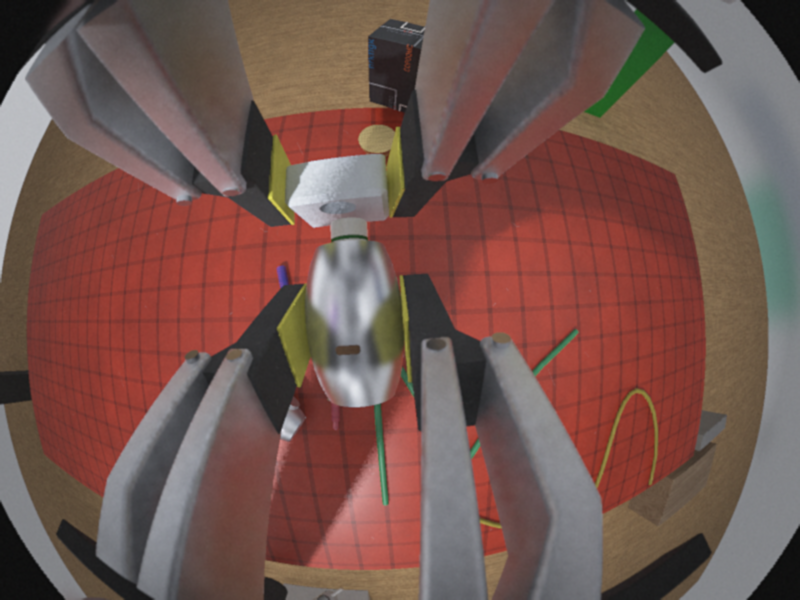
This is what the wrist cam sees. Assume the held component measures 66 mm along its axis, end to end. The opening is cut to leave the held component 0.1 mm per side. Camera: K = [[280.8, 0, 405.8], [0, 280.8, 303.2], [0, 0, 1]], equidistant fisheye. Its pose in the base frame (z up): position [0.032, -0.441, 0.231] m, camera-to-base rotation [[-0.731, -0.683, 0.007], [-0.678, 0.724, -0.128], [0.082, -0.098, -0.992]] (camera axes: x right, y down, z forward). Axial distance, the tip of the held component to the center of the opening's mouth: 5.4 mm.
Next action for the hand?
Shift the held component 4 mm to the left and 2 mm toward the viewer. Then slide it straight in.

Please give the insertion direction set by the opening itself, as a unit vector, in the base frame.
[0.73, -0.67, 0.11]

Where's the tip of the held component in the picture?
(348, 222)

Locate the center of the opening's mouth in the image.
(338, 208)

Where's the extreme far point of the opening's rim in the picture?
(338, 213)

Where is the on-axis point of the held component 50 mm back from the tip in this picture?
(357, 353)

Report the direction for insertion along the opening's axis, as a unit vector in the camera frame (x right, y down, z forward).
[-0.07, -1.00, -0.02]

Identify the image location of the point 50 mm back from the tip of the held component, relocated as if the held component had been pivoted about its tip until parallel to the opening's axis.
(357, 353)

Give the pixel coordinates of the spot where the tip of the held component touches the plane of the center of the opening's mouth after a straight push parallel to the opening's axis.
(348, 209)
